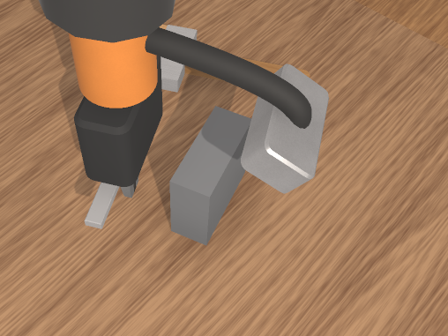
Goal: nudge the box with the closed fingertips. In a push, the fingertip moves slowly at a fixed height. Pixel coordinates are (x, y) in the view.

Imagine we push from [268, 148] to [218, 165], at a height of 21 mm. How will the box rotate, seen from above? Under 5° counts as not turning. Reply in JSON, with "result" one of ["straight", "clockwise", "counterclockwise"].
{"result": "counterclockwise"}

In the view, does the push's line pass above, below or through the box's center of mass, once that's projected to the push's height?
Above it

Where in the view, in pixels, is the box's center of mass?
[210, 176]
